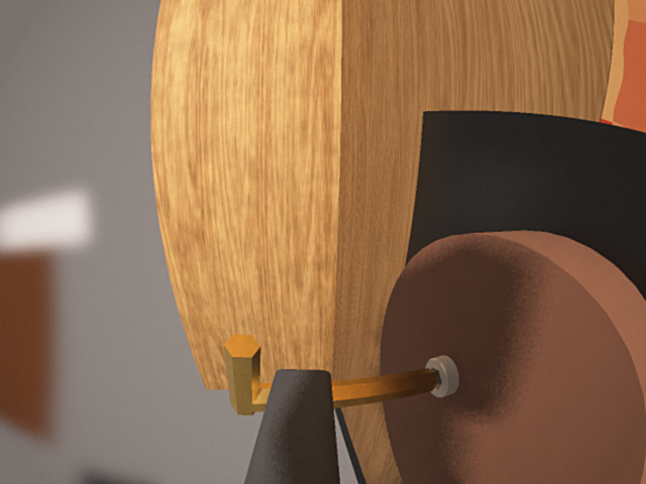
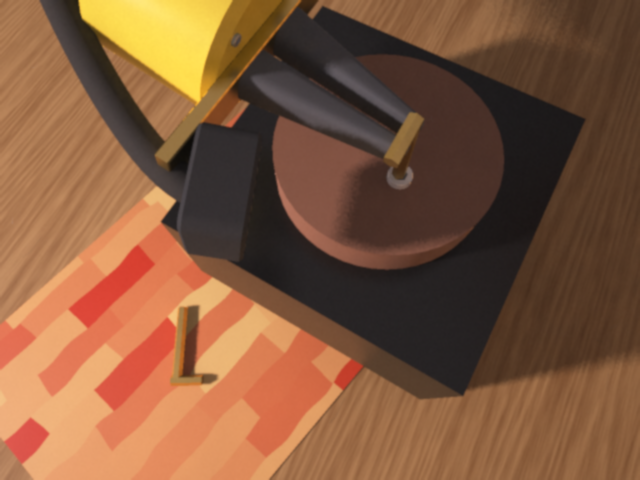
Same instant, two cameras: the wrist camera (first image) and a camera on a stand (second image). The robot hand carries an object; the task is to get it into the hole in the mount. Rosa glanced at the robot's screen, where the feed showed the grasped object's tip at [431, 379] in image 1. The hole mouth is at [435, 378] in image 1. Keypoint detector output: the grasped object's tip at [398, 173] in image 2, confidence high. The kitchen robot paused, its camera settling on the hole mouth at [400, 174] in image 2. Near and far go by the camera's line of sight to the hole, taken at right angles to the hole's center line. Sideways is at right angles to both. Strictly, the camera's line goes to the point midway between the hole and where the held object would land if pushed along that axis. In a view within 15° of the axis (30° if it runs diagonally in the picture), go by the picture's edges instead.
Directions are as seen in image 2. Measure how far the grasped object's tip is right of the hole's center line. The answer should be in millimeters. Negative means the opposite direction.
-0.9
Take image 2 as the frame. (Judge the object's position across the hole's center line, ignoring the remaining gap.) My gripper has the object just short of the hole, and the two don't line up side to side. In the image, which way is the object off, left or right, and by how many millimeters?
Left, 0.9 mm
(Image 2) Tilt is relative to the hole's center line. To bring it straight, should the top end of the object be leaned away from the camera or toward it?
Lean it 8 degrees away from the camera.
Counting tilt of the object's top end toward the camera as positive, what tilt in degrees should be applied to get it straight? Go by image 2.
-8°
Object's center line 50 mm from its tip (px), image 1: [244, 397]
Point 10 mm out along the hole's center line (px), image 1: [405, 387]
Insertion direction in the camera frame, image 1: [0.98, -0.06, 0.19]
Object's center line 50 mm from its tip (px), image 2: [411, 125]
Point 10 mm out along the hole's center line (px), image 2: [404, 164]
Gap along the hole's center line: 2.2 mm
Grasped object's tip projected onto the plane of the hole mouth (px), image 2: [397, 175]
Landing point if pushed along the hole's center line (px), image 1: [437, 377]
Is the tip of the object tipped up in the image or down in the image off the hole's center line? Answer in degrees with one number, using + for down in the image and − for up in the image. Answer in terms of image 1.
4
